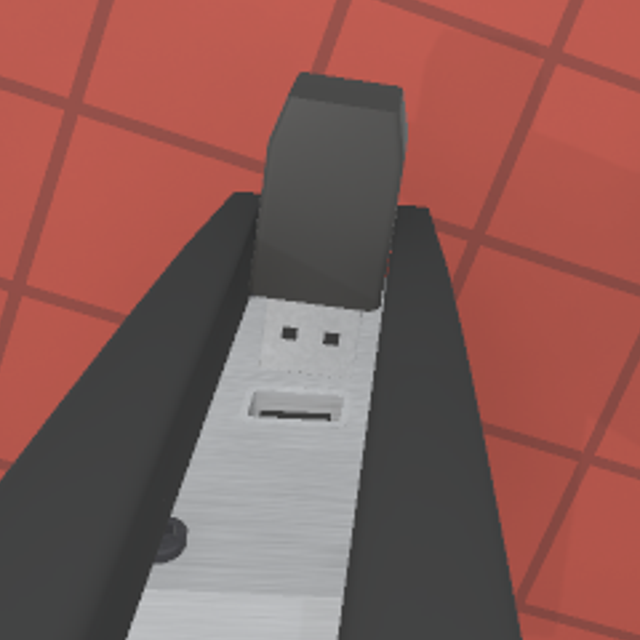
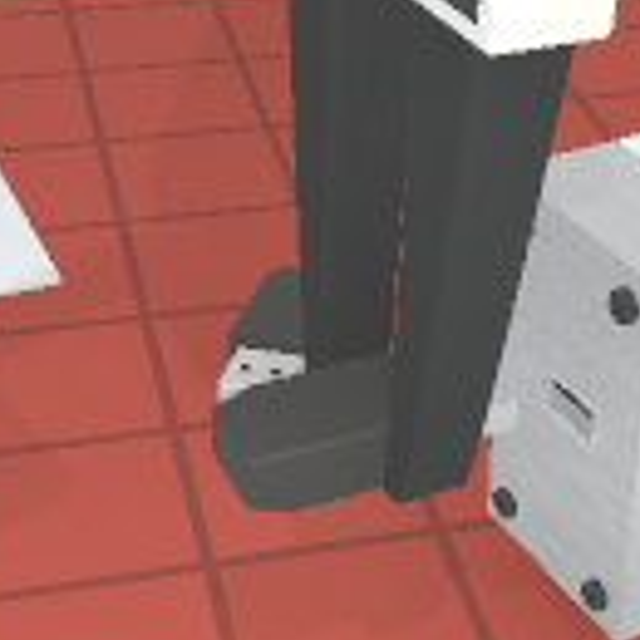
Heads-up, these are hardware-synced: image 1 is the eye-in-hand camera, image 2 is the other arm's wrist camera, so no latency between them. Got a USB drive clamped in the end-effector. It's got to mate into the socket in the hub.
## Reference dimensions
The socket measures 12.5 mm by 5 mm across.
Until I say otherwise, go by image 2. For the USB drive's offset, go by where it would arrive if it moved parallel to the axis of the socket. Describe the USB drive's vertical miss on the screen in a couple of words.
Too far up
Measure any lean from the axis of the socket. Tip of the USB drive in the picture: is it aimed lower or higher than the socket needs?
lower
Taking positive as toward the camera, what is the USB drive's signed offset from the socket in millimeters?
+1.9 mm
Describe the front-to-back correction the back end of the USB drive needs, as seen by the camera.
Leaning toward the camera
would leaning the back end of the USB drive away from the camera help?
no
